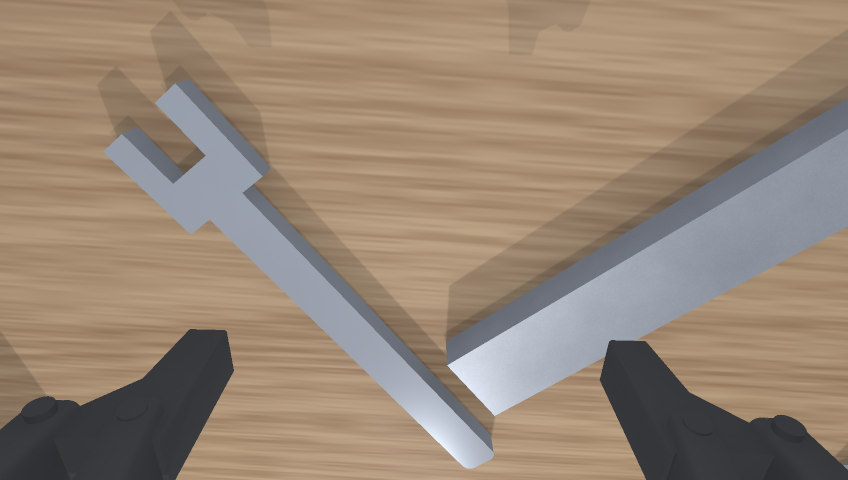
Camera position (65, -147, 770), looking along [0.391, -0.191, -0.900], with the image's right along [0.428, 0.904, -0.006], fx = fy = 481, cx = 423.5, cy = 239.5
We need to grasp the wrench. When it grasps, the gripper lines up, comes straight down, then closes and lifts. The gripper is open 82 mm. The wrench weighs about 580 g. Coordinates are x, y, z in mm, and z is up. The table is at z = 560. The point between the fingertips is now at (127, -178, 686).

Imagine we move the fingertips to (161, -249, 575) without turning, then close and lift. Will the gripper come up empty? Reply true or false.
true

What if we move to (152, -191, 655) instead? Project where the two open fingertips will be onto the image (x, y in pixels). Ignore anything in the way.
(280, 358) and (551, 365)

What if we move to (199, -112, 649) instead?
(574, 371) and (828, 378)

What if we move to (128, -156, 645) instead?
(350, 234) and (633, 242)

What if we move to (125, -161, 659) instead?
(319, 258) and (631, 266)

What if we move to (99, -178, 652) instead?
(217, 189) and (530, 198)

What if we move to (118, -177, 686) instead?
(211, 317) and (599, 328)

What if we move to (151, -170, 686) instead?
(318, 414) and (665, 423)
